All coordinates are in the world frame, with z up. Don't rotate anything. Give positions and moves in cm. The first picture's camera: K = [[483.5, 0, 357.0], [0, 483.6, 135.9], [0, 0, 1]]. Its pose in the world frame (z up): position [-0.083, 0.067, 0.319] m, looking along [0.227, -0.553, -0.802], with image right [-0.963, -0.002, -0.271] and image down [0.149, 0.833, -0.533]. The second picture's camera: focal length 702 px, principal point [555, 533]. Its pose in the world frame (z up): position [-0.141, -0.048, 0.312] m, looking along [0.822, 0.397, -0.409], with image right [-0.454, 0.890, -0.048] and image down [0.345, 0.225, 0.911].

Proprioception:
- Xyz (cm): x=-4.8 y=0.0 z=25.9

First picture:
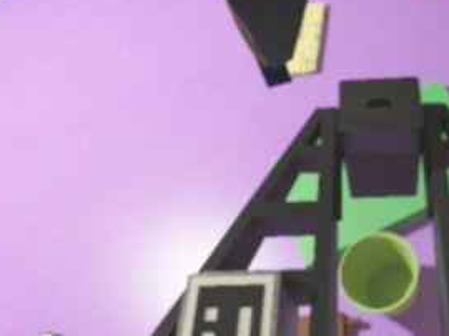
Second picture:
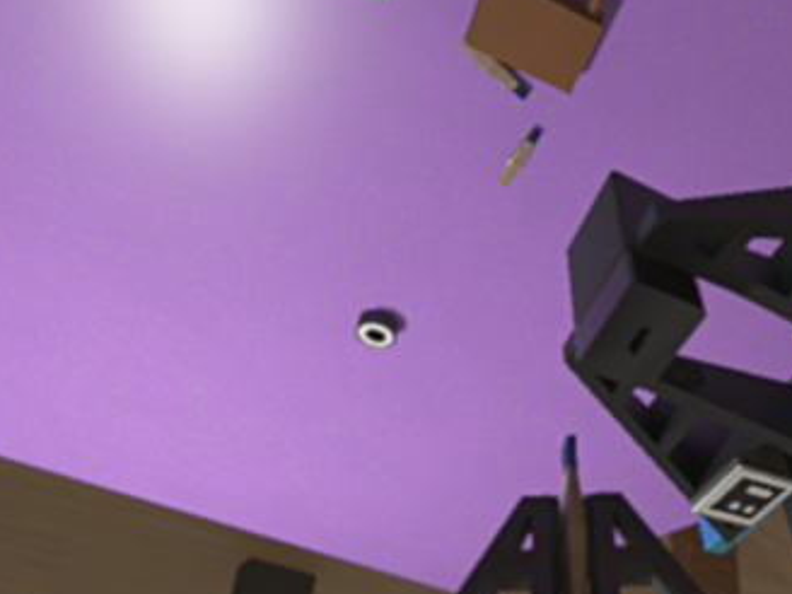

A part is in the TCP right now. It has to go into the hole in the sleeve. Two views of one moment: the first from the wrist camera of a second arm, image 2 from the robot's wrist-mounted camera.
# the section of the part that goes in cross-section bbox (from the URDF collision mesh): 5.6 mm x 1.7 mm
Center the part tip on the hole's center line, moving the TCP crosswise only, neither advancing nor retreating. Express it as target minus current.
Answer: x=-2.1 y=0.2 z=-0.4
